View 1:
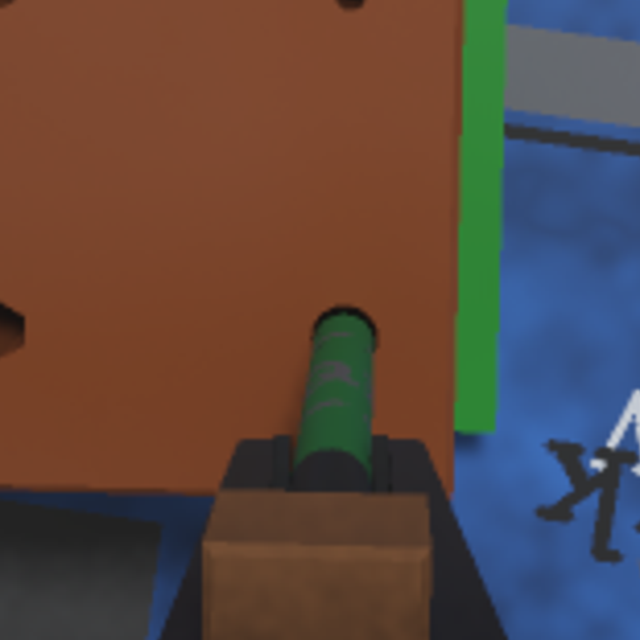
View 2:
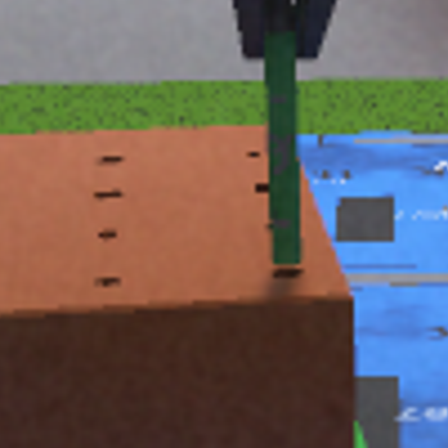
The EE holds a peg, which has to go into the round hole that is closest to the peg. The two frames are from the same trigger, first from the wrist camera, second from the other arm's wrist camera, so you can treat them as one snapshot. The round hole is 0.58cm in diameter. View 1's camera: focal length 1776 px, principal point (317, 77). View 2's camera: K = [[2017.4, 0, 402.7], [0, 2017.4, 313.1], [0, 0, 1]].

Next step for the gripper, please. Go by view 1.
It's lined up and straight, so push it straight in.
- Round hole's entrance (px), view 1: (344, 338)
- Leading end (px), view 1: (343, 343)
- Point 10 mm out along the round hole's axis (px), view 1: (341, 368)
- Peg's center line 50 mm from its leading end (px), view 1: (324, 552)
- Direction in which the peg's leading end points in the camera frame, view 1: [0.04, -0.09, 1.00]
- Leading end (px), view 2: (286, 263)
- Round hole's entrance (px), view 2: (287, 273)
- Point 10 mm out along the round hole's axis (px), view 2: (285, 214)
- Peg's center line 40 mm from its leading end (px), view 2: (279, 20)
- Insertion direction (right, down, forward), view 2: [0.01, 0.96, 0.29]
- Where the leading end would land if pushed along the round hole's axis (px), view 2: (286, 273)
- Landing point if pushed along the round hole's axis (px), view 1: (344, 338)
